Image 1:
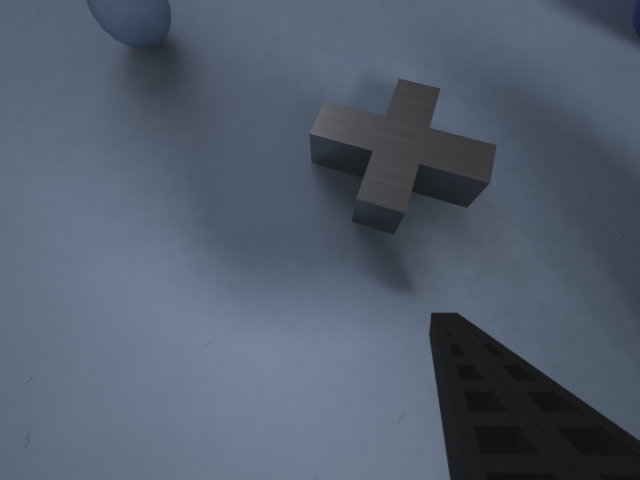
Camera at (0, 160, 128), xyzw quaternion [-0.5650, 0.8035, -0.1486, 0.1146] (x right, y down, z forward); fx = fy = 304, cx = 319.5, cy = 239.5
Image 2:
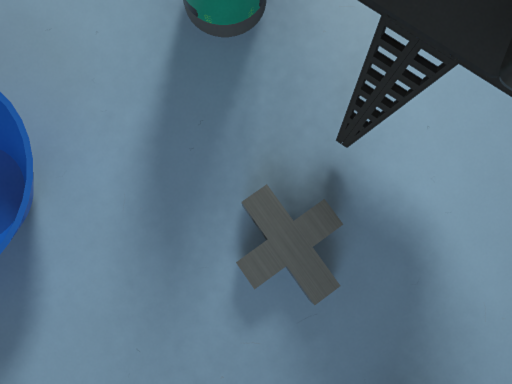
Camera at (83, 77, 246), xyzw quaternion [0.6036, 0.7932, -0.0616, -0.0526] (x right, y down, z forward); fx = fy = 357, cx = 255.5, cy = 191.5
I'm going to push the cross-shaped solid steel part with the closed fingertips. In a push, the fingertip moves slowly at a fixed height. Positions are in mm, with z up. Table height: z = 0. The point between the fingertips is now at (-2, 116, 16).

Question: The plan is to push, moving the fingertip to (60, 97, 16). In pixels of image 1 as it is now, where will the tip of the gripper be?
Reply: (414, 168)

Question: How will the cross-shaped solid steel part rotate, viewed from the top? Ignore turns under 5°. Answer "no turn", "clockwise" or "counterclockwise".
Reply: no turn
